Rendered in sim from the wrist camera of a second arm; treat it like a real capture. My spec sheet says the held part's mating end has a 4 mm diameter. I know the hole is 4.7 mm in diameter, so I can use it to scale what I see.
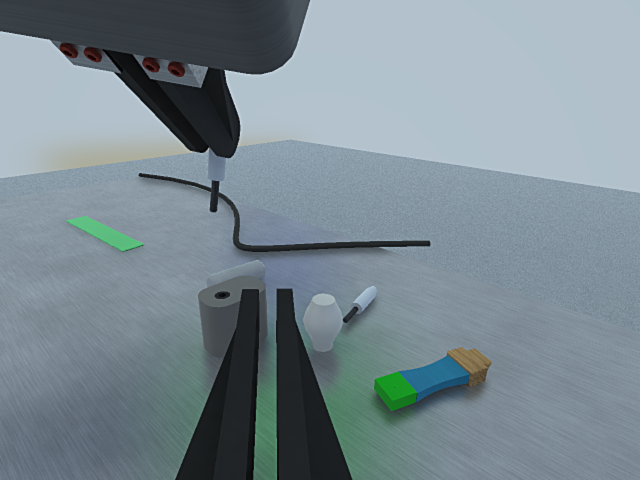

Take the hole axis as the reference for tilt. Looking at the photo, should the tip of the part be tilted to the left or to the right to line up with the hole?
To the right.
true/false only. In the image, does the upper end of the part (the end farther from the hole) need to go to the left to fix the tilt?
true
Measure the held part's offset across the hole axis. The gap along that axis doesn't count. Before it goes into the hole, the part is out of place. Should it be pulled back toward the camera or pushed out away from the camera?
Pushed out
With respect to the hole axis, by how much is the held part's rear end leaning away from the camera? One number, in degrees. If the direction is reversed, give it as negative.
0
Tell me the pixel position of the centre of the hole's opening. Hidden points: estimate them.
[222, 295]
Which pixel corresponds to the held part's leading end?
[213, 211]
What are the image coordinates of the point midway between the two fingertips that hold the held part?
[219, 142]
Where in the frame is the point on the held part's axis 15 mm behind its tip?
[215, 184]
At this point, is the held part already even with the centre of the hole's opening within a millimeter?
no
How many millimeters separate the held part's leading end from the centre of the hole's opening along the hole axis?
52.4 mm
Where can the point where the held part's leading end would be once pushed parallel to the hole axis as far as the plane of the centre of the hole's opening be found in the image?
[221, 296]
